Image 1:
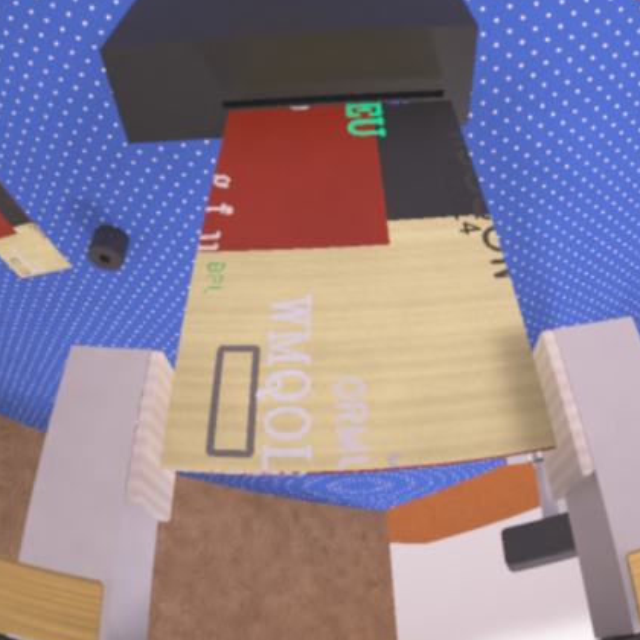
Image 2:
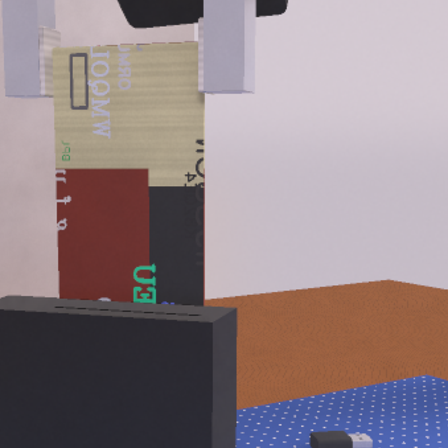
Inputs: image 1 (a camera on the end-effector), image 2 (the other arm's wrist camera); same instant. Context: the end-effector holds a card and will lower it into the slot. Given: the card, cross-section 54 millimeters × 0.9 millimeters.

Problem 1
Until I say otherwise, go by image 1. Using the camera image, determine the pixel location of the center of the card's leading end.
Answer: [340, 106]

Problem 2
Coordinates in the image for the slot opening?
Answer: [333, 98]

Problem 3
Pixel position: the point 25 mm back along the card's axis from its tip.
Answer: [343, 173]

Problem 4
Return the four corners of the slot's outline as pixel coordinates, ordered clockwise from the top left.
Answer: [222, 101], [443, 90], [442, 97], [224, 108]

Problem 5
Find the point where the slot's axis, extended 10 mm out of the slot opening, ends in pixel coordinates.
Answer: [333, 122]

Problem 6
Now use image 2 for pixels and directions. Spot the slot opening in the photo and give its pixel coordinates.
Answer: [126, 311]

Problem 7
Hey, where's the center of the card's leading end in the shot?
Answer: [130, 302]

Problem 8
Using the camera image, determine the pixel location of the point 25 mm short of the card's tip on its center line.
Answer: [129, 229]

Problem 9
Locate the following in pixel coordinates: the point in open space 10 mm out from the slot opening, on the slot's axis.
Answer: [125, 282]

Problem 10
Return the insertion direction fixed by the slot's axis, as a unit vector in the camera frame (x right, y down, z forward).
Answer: [0.00, 0.98, 0.20]

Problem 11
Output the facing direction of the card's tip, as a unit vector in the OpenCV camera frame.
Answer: [0.00, 0.98, 0.19]

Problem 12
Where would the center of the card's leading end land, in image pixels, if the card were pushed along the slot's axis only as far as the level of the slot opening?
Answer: [130, 311]

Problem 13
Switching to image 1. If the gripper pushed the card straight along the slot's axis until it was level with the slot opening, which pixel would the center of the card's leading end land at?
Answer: [339, 98]

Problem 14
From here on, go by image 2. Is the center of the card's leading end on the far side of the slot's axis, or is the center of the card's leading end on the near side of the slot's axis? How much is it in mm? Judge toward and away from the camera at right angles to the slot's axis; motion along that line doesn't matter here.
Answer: 0.7 mm to the near side

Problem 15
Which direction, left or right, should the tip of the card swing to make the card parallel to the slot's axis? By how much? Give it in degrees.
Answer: 0°

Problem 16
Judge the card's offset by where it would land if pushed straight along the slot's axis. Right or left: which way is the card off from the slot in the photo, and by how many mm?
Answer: Right, 1.5 mm

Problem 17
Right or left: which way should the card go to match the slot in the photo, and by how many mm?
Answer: Left, 1.5 mm

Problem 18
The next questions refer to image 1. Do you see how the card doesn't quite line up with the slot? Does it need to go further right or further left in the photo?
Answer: It needs to go further left.

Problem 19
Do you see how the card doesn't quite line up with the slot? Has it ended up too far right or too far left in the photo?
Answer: It's ended up too far right.
